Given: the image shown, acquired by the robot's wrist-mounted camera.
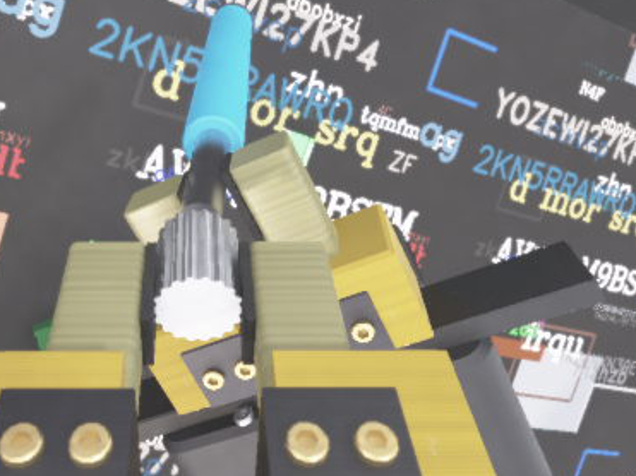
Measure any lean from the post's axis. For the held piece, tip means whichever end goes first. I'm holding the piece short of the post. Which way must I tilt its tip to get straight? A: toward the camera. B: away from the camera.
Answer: B

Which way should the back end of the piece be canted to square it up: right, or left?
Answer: It should be canted left.

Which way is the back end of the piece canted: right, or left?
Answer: It's canted right.

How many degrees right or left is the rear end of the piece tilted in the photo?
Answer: 6° right.
